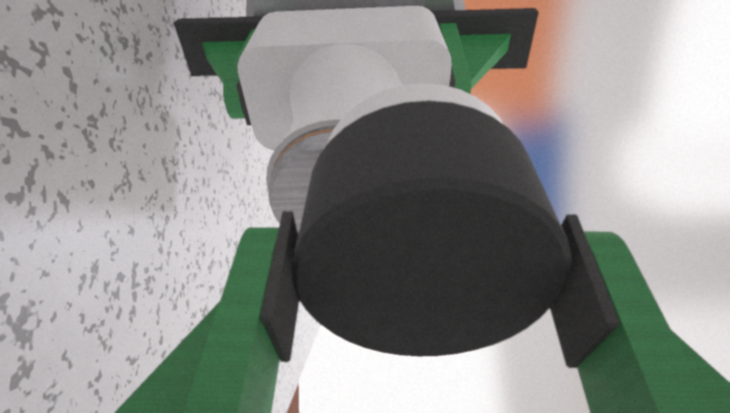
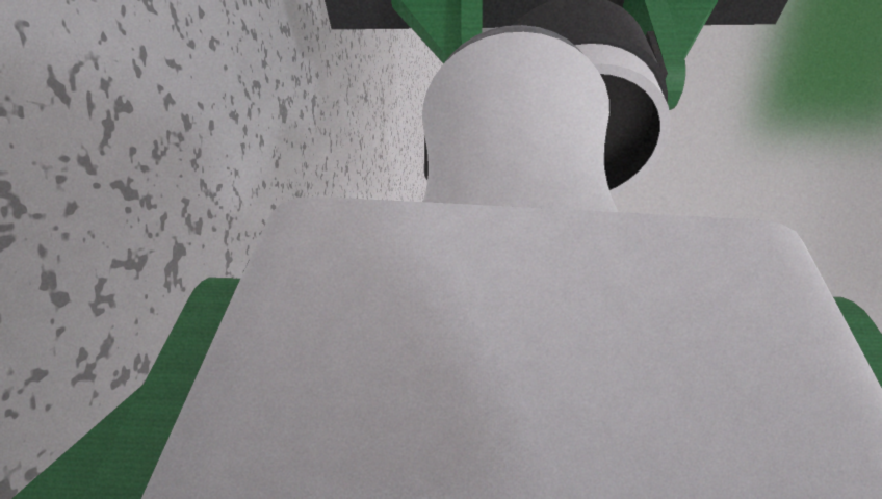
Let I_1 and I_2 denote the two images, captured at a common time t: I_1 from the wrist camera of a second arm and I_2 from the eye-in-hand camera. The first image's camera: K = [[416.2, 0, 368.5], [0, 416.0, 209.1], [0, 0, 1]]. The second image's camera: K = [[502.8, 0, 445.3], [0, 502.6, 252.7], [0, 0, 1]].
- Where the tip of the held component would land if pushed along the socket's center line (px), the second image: (512, 95)
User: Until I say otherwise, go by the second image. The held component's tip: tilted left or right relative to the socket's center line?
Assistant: Right
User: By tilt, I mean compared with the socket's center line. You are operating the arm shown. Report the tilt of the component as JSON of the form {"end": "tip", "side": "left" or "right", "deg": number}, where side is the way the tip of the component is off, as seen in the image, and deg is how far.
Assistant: {"end": "tip", "side": "right", "deg": 2}
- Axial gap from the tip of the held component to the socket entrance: 0.24 cm
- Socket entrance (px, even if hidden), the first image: (416, 171)
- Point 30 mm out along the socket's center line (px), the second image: (606, 253)
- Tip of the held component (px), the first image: (340, 206)
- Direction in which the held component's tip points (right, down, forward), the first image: [0.01, 0.67, -0.75]
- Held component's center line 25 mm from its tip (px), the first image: (344, 140)
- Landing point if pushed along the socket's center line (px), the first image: (339, 213)
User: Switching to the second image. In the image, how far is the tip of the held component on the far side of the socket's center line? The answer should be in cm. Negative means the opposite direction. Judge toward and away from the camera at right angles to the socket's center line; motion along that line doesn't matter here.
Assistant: -1.40
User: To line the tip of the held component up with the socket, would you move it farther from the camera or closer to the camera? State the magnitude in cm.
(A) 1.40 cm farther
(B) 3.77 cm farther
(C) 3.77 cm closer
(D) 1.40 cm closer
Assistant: A
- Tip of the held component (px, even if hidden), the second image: (513, 102)
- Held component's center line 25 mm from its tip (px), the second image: (514, 192)
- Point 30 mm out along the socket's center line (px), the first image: (408, 95)
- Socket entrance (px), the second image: (581, 143)
